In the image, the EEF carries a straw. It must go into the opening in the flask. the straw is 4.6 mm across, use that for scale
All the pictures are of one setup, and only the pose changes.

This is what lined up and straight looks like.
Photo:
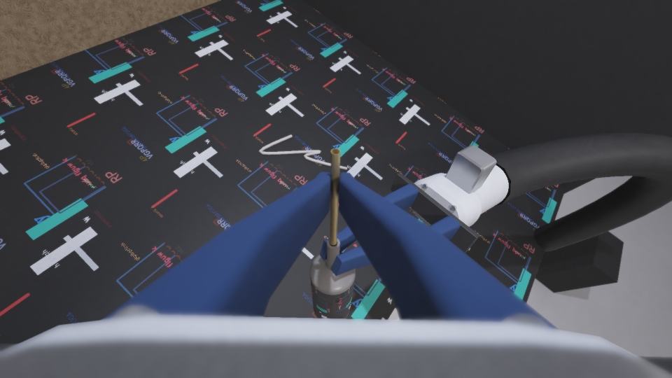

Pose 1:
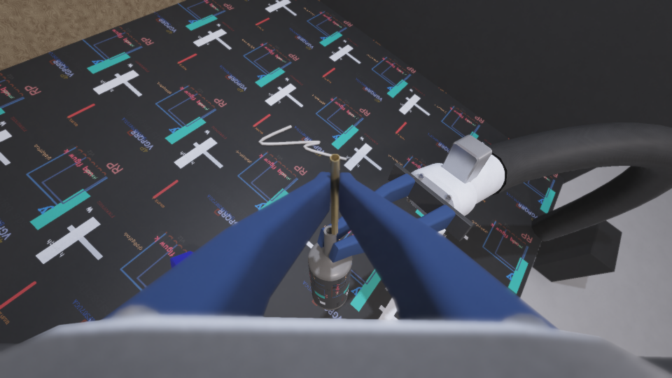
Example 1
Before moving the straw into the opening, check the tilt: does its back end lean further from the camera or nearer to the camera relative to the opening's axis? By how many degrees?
Nearer, 7°
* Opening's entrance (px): [330, 230]
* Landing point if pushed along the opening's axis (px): [334, 232]
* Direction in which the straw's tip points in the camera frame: [-0.01, 0.56, 0.83]
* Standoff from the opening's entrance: 0.4 mm

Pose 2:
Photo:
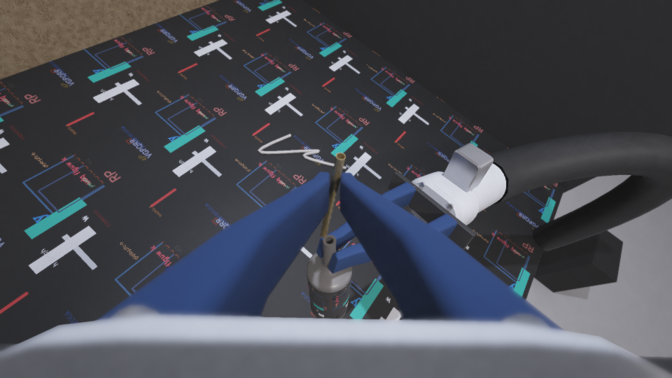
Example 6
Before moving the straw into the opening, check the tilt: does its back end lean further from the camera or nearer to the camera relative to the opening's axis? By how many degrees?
Nearer, 7°
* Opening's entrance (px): [329, 240]
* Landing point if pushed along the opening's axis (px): [323, 234]
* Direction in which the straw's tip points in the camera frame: [-0.14, 0.59, 0.79]
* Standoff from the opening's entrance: 0.5 mm

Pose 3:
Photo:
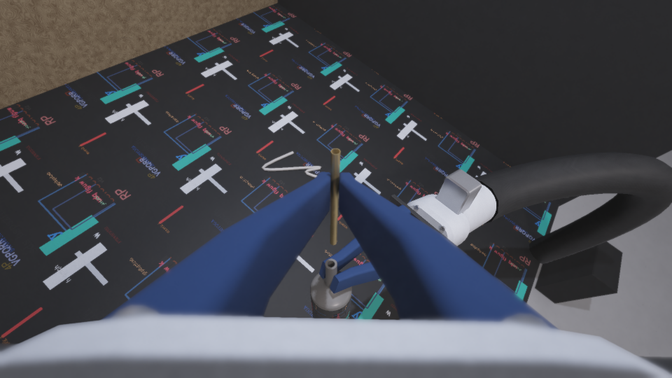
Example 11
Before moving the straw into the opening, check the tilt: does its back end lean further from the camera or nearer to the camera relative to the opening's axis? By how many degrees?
Nearer, 2°
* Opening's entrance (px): [331, 263]
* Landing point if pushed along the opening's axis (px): [333, 265]
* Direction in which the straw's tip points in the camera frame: [-0.02, 0.68, 0.73]
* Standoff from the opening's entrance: 29.8 mm
